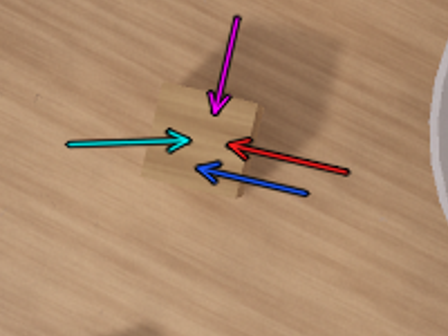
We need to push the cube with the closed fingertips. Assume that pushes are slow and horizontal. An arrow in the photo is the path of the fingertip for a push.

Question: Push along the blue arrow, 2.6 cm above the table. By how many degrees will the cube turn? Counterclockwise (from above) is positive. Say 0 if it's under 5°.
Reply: -19
